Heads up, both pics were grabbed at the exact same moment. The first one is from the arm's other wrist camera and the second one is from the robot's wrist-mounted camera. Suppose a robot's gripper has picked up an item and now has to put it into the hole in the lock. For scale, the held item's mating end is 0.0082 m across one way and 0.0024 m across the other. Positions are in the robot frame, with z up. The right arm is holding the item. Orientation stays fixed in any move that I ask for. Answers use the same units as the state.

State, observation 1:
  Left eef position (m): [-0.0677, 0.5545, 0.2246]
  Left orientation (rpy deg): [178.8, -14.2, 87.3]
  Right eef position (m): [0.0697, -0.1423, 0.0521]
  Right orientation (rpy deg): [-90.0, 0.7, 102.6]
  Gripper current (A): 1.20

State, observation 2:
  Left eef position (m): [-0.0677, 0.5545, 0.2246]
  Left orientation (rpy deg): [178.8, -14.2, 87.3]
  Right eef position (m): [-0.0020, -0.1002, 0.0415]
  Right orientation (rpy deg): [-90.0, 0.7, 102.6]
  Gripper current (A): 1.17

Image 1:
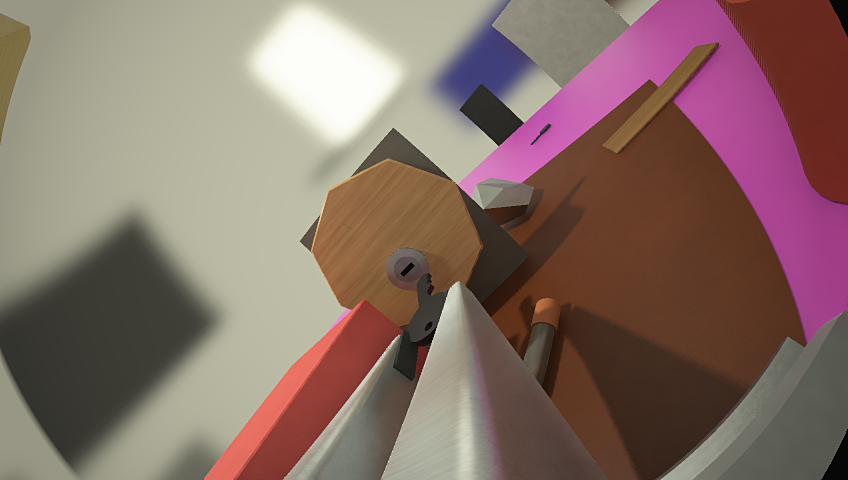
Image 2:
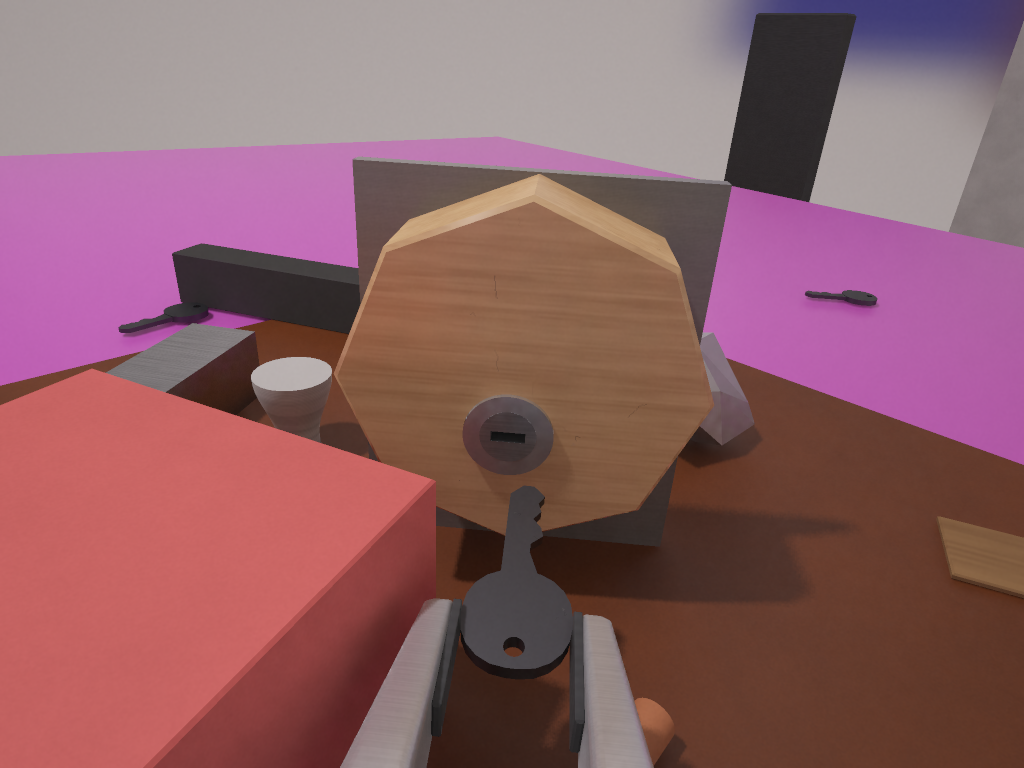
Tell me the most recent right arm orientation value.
[-90.0, 0.7, 102.6]
